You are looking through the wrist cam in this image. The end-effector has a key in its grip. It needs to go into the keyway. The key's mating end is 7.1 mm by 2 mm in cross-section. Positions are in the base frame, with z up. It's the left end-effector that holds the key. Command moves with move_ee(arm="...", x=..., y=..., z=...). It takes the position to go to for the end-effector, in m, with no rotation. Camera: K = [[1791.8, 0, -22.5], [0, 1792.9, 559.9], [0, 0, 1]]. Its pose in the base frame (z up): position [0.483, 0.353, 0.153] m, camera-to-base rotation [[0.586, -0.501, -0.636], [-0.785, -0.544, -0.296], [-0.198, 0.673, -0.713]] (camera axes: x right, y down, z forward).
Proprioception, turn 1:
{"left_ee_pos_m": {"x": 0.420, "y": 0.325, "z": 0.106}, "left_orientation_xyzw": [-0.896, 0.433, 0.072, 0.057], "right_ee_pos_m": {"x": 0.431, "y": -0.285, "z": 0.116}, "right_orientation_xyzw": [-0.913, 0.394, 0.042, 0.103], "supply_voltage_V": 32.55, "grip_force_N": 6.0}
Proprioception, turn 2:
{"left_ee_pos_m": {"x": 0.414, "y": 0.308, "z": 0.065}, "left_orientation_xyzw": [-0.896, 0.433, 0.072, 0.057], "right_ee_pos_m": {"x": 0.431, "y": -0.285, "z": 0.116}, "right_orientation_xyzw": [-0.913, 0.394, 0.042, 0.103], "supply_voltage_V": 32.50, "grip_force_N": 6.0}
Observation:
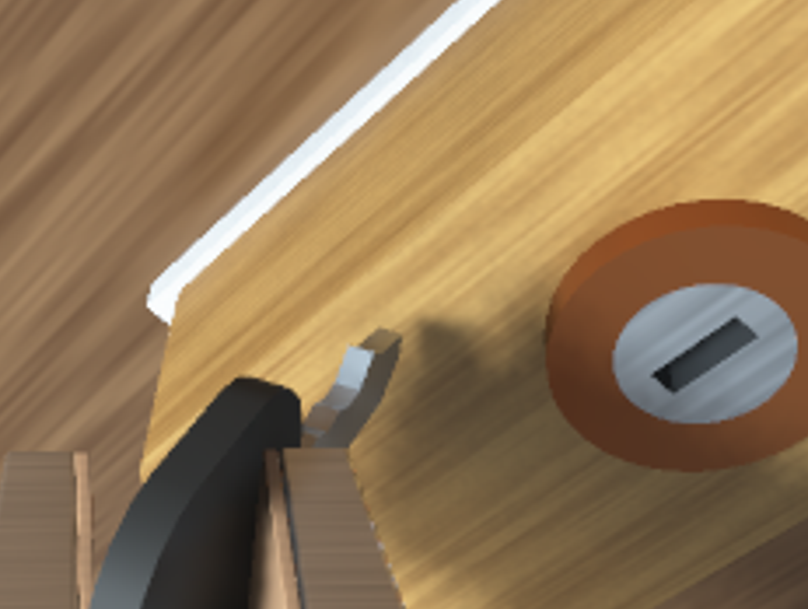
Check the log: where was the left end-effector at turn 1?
{"x": 0.420, "y": 0.325, "z": 0.106}

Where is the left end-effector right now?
{"x": 0.414, "y": 0.308, "z": 0.065}

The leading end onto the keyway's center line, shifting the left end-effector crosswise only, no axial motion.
move_ee(arm="left", x=0.429, y=0.290, z=0.065)
